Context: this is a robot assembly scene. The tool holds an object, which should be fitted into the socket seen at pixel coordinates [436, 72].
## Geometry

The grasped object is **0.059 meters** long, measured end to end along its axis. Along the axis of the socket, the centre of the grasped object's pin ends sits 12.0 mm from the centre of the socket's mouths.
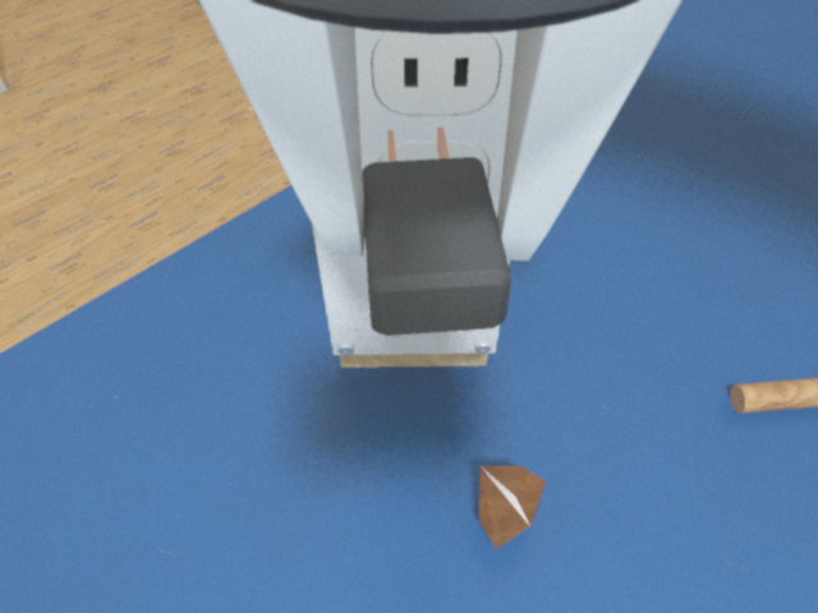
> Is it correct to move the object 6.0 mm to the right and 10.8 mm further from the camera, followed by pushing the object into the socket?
Not yet. That move goes the wrong way. Tilt the object's rear end 4 degrees to the left and 3 degrees further from the camera, pivoting on its tip. Shift the object 6.0 mm to the right and 10.8 mm nearer to the camera. Then push it straight in.

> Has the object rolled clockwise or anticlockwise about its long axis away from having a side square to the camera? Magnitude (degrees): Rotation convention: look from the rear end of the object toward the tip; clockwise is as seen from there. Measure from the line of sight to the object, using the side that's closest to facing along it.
Clockwise, 7 degrees

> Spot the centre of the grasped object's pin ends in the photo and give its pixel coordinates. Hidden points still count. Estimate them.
[415, 138]

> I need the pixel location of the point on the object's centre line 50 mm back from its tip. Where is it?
[436, 279]

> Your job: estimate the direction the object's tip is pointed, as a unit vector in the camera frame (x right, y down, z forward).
[-0.08, -0.74, 0.67]

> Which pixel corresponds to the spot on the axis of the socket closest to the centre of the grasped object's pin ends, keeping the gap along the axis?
[437, 100]

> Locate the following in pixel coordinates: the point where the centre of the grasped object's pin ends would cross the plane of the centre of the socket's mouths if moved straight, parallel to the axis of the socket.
[414, 109]

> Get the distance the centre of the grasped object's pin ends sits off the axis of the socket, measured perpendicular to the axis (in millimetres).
12.4 mm
